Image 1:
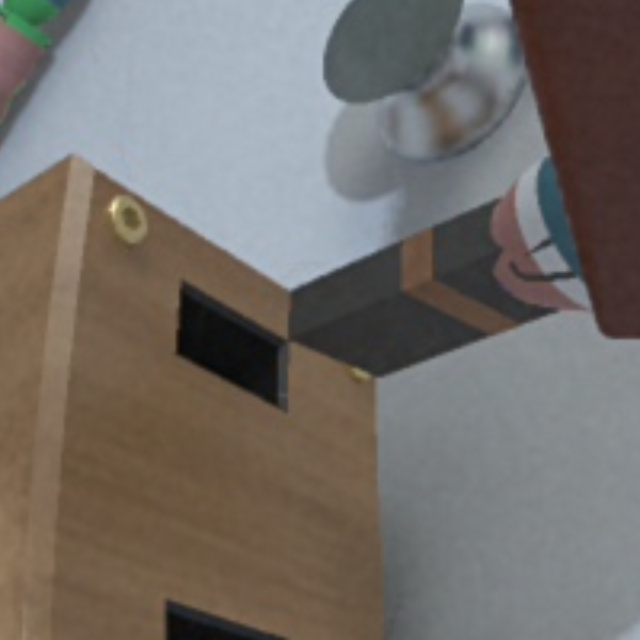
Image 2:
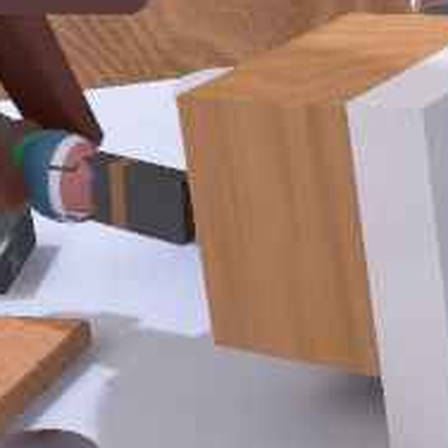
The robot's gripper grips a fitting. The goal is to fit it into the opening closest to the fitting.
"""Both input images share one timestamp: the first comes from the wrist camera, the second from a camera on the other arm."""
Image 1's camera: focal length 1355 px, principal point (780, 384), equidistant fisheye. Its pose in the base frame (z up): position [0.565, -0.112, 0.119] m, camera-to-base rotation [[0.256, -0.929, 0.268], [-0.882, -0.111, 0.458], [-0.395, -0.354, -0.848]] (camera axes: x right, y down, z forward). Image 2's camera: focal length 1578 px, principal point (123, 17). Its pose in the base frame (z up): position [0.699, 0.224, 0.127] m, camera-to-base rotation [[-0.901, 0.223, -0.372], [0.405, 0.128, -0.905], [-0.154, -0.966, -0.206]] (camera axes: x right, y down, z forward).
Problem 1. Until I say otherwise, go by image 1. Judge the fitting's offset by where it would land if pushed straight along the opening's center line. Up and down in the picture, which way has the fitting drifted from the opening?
Down
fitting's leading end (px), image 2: (191, 210)

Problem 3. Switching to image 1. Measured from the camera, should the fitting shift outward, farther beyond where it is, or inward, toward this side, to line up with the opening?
Inward

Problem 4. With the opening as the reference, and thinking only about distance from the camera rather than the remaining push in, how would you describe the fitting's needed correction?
Closer to the camera
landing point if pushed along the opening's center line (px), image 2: (230, 215)

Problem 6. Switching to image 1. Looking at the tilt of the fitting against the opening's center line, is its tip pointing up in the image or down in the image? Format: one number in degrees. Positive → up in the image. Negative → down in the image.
0
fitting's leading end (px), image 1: (333, 336)
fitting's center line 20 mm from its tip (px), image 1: (501, 268)
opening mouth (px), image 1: (235, 347)
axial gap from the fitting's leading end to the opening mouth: 8.7 mm
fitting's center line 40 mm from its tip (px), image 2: (37, 170)

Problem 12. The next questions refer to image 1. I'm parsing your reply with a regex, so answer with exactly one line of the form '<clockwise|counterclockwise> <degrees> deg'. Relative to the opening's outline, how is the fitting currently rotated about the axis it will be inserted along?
counterclockwise 3 deg

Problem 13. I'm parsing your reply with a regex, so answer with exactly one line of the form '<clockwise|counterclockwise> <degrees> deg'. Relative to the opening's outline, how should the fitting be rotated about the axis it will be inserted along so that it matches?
clockwise 3 deg
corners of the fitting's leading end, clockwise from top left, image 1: (289, 293), (375, 332), (375, 376), (287, 339)

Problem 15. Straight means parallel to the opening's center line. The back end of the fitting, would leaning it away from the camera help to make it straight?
Yes

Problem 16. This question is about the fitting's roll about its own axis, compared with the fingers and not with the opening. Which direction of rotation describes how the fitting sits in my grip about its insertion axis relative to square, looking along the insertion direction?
Counterclockwise

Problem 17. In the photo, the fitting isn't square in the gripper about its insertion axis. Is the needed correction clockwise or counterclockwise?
Clockwise
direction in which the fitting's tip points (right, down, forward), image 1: [-0.88, 0.27, 0.39]
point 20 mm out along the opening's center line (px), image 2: (139, 182)
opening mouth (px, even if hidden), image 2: (227, 192)
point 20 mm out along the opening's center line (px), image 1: (401, 274)
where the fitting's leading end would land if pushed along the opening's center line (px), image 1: (265, 365)

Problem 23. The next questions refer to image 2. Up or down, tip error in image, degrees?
Down 6°

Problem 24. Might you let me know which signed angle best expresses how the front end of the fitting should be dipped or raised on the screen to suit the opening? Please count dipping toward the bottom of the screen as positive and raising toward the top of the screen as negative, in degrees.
-6°
